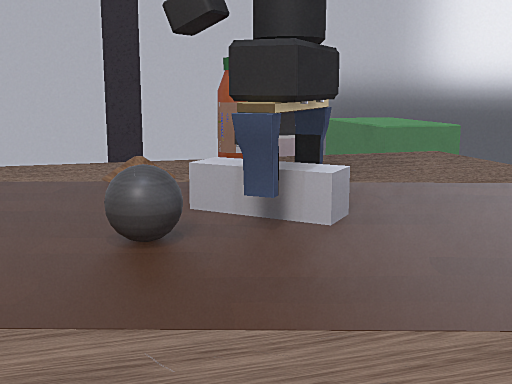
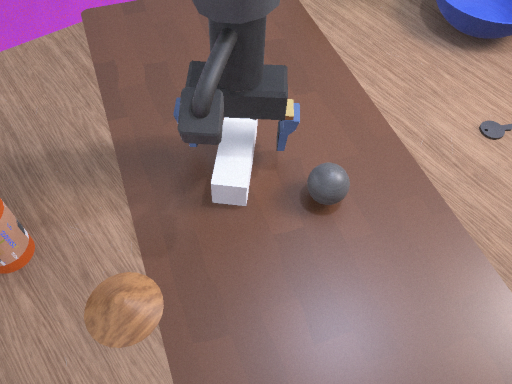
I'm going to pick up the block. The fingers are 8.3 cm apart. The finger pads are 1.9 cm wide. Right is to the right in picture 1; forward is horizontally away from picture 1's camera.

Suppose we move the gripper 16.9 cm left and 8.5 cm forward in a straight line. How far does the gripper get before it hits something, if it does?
All the way
